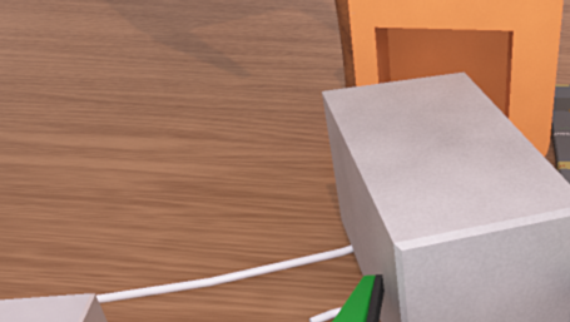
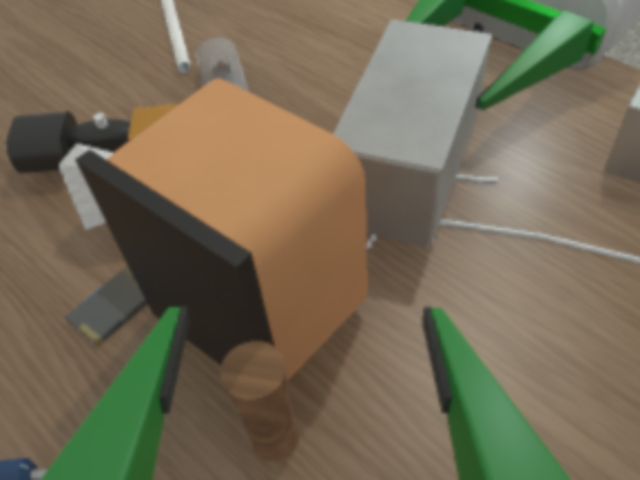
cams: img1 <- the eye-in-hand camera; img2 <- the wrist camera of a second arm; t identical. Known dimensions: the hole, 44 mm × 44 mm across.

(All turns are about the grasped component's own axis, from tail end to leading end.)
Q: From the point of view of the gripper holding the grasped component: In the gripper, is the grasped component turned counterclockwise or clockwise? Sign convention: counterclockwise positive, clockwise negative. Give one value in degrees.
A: 0
